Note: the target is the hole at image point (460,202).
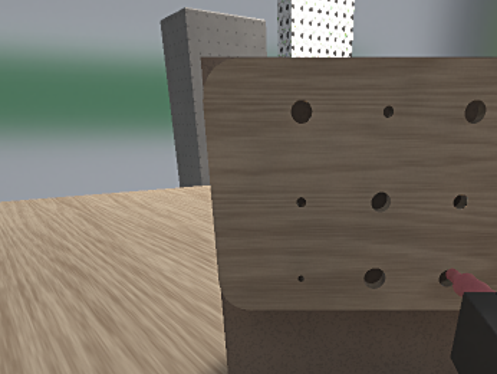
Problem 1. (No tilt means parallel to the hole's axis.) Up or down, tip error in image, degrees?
Down 3°

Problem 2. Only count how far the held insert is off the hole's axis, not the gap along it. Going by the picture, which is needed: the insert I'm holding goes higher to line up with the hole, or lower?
higher

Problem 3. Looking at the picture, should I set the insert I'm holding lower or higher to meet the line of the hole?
higher

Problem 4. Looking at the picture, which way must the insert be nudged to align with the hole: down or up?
Up
